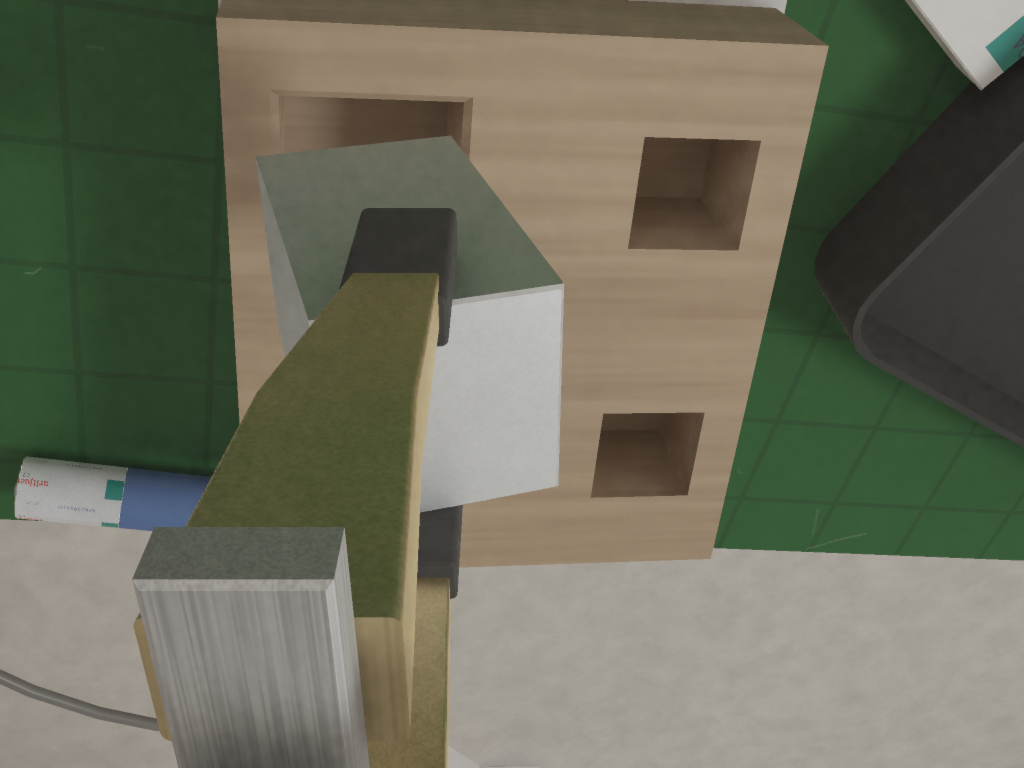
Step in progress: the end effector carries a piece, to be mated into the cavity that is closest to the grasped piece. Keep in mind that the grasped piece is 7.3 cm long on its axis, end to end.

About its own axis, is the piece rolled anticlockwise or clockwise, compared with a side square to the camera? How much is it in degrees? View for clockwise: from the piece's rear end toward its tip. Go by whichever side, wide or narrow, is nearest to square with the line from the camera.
Clockwise, 19 degrees
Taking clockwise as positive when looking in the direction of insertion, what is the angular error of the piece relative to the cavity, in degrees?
-5°
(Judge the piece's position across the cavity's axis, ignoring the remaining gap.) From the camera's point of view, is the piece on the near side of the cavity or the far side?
The near side.
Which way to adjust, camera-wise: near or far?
Far.
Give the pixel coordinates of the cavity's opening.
[371, 188]
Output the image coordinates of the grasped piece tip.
[361, 234]
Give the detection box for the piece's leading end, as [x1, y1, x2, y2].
[258, 137, 452, 327]
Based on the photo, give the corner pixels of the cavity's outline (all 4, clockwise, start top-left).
[278, 98], [464, 104], [454, 269], [283, 267]
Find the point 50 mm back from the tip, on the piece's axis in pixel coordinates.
[413, 345]
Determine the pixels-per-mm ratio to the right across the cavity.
4.0
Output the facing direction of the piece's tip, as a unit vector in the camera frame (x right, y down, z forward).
[-0.30, -0.51, 0.80]
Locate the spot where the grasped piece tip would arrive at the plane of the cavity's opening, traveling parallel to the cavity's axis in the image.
[357, 166]
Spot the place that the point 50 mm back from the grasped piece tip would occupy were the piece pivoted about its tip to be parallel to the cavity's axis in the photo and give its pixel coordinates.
[369, 349]
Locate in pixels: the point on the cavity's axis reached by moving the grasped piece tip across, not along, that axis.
[377, 258]
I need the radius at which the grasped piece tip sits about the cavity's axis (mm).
7 mm
